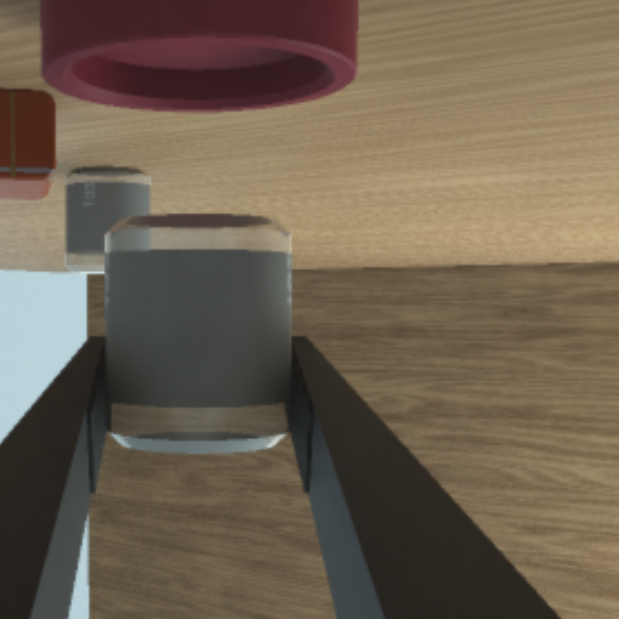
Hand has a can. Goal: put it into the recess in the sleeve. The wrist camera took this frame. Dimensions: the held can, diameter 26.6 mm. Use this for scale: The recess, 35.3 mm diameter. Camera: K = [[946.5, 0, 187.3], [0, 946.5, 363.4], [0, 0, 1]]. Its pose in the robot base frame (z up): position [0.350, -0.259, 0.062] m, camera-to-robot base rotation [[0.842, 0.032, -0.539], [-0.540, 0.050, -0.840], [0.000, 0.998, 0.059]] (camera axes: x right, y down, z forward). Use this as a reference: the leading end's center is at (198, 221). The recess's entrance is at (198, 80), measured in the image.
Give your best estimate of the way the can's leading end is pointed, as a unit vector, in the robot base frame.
[0.00, 0.00, -1.00]
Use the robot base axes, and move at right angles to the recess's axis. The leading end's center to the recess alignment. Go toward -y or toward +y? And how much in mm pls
1.9 mm +y
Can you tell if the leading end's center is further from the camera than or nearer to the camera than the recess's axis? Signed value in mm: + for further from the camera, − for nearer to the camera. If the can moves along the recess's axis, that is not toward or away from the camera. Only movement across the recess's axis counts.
2.3
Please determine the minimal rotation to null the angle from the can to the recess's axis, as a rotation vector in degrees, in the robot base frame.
[0, 0, 0]
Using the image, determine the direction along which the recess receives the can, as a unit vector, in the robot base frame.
[0.00, 0.00, -1.00]
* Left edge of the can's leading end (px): (119, 221)
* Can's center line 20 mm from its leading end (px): (198, 361)
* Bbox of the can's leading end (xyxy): [119, 213, 277, 228]
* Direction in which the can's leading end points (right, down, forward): [0.00, -1.00, -0.06]
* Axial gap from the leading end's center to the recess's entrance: 19.2 mm
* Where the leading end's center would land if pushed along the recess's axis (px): (198, 84)
